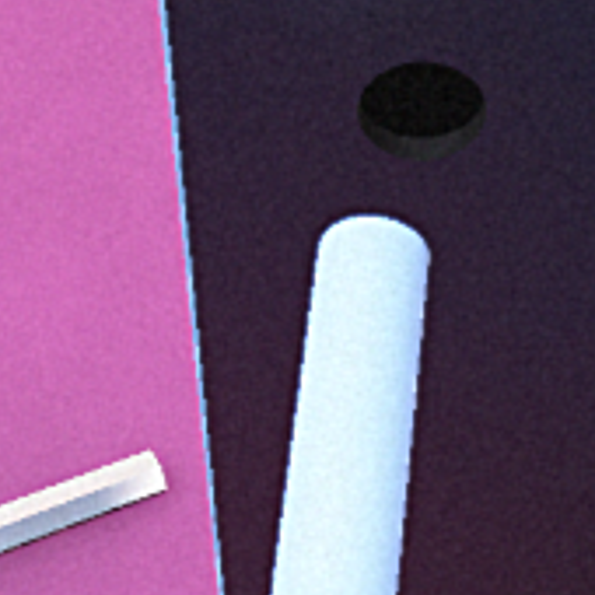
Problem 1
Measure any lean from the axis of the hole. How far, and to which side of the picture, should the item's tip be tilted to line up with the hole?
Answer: 5° to the left
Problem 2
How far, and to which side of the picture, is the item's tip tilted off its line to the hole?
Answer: 5° to the right
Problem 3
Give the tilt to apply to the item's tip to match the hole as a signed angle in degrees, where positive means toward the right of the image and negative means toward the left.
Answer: -5°
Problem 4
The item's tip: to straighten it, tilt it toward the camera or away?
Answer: Away, by 5°.
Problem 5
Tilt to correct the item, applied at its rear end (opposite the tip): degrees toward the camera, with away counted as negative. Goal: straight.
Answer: 5°
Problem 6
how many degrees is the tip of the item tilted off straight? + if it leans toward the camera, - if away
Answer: +5°
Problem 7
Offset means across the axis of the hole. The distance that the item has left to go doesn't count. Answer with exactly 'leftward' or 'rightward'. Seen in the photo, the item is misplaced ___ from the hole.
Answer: leftward
